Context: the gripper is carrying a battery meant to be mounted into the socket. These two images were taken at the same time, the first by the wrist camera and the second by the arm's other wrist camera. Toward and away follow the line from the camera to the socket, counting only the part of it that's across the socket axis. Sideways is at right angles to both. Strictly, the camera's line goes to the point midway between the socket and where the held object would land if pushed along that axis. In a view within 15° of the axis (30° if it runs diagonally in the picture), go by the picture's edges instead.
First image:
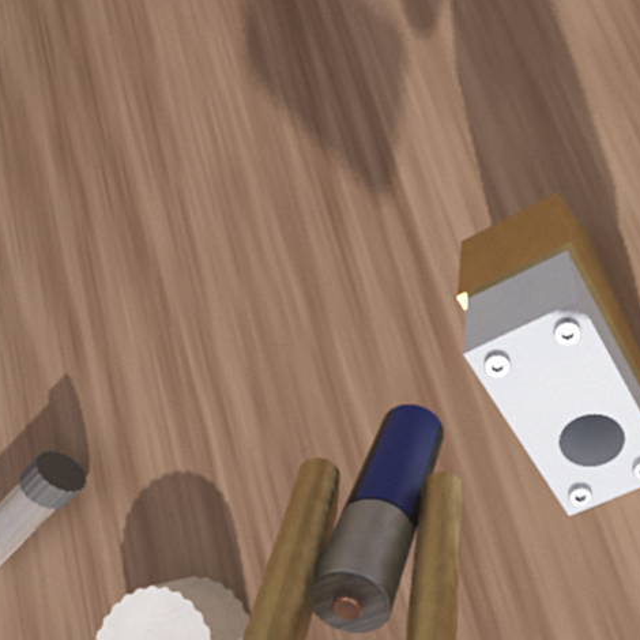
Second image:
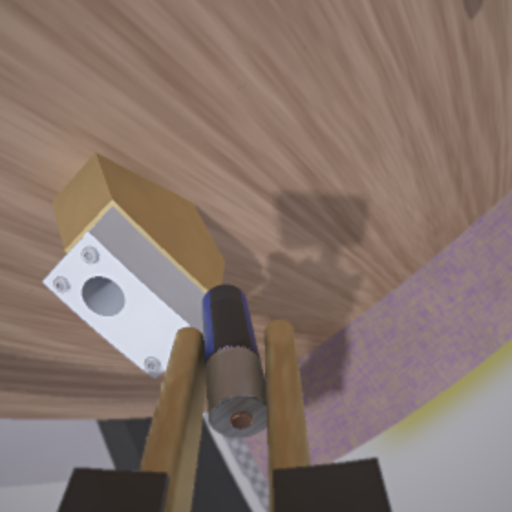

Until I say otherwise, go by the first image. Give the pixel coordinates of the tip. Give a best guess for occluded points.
(413, 430)

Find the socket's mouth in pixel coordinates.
(591, 441)

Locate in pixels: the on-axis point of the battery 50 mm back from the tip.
(348, 604)

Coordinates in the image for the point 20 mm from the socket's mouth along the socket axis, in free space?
(603, 499)

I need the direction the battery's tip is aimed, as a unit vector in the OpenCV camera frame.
[0.11, -0.43, 0.90]

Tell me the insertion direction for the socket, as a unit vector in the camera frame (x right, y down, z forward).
[-0.01, -0.47, 0.88]

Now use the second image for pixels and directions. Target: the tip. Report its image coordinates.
(224, 303)

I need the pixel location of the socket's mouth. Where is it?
(102, 296)

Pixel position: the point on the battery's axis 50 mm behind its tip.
(240, 418)

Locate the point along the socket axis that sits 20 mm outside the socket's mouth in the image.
(83, 329)

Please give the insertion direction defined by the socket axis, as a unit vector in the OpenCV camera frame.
[0.00, -0.31, 0.95]

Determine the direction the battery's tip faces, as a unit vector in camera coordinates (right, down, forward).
[-0.13, -0.31, 0.94]

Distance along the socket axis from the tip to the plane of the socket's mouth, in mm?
6 mm

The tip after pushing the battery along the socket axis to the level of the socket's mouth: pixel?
(225, 294)

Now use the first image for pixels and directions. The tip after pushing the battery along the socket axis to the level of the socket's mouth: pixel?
(415, 414)

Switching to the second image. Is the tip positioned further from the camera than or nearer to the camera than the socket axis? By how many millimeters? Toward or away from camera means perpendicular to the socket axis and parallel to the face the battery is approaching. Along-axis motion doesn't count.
Nearer, 19 mm

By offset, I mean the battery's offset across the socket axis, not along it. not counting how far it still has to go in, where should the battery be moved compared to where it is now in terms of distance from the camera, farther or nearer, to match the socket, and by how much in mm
farther, 19 mm

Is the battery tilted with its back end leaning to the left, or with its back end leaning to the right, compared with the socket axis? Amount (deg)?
Right, 7°

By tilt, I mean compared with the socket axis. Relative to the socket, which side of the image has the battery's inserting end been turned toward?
Left

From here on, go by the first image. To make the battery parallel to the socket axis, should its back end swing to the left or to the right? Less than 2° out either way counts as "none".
Right

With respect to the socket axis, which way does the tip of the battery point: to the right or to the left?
Right
